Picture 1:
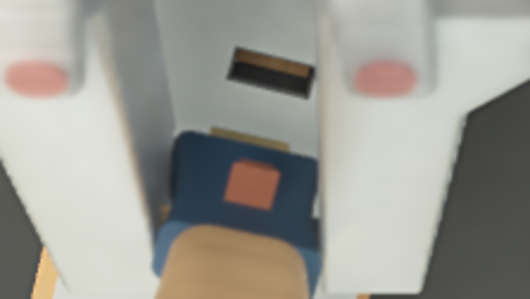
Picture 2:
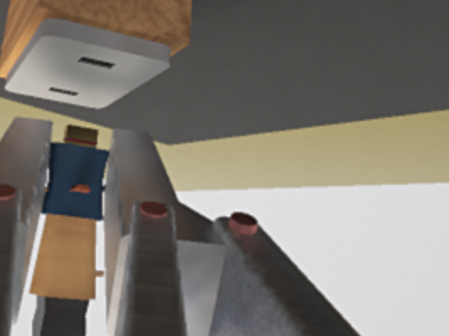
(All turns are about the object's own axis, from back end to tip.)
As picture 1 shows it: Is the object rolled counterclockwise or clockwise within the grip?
Clockwise

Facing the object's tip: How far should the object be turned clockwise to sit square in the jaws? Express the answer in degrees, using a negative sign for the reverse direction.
14

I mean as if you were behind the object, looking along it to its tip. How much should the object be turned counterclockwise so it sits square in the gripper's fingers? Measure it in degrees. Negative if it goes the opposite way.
14

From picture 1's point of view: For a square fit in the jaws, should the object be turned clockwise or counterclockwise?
Counterclockwise
